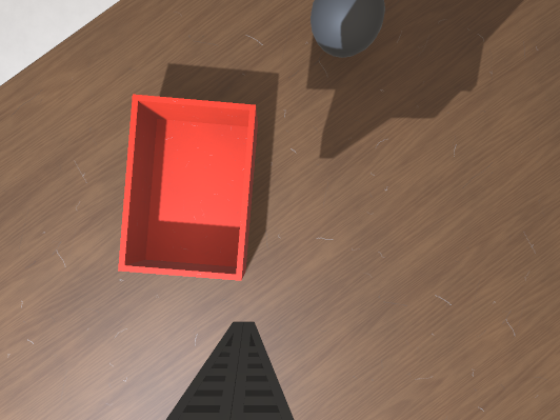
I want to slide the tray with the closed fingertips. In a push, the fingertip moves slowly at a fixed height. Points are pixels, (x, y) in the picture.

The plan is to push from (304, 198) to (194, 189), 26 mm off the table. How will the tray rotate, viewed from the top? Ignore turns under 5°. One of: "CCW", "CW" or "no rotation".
no rotation
